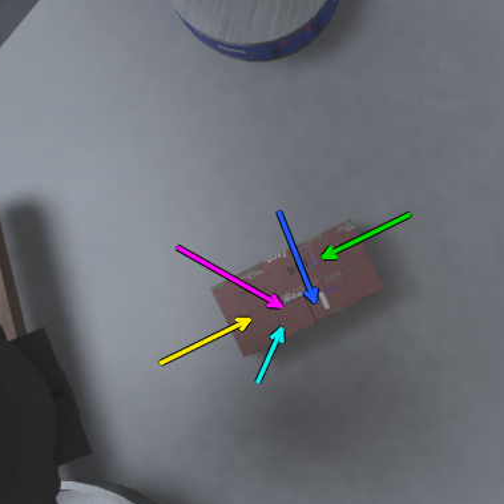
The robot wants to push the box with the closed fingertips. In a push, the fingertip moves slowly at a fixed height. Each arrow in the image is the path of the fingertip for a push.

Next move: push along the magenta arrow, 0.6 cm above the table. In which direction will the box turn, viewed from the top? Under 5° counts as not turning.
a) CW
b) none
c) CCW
c
